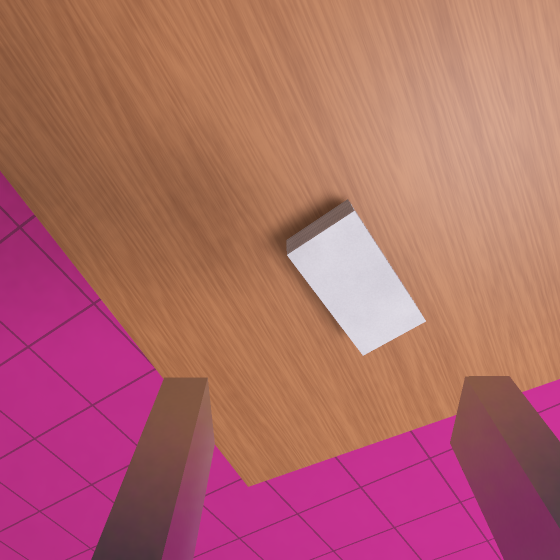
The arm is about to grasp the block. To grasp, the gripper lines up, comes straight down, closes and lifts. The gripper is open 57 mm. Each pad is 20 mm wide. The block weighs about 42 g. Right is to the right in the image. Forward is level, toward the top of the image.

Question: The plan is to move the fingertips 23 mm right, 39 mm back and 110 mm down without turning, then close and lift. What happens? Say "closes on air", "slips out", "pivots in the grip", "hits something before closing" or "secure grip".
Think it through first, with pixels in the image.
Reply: Open fingertips: (295, 314) and (406, 314)
Their height above the table: 8 mm
Way in: a finger hits the block at (417, 308).
Answer: hits something before closing
